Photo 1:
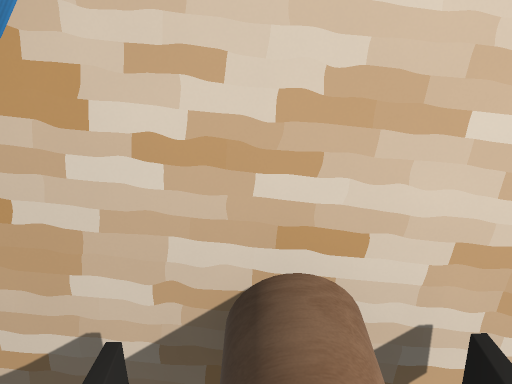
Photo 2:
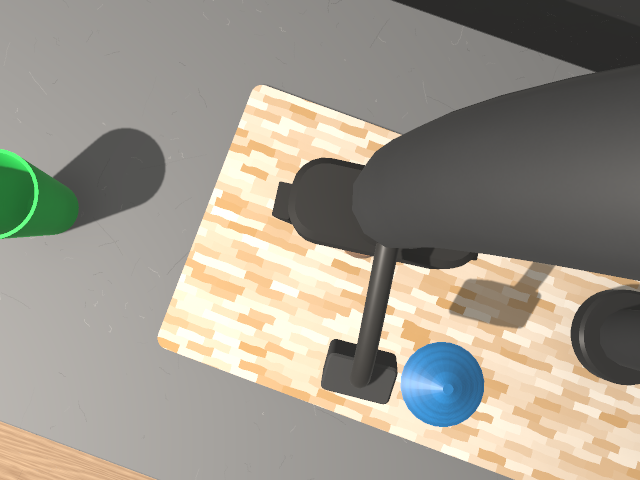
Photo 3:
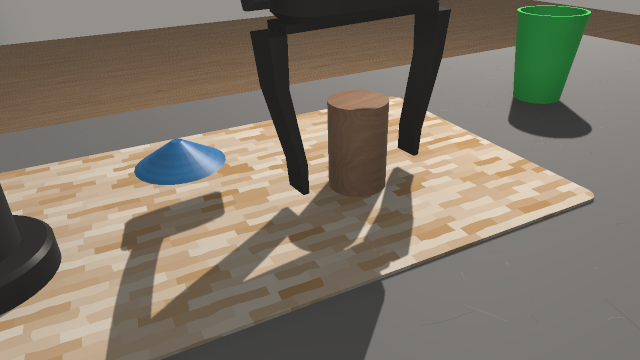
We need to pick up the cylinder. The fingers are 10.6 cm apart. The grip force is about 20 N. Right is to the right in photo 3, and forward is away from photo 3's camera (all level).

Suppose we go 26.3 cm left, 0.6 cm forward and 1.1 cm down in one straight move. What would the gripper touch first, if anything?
The cylinder
